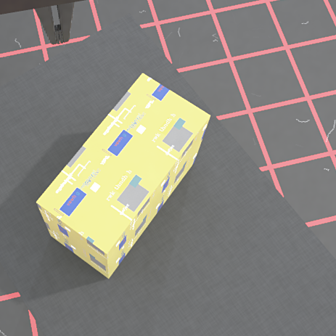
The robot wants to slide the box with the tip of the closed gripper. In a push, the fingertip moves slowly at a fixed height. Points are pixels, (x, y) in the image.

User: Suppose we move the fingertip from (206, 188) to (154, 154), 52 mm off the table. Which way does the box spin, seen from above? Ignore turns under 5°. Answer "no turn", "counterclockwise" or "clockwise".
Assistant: counterclockwise

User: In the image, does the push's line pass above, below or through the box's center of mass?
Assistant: Above it

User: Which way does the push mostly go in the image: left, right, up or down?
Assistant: left
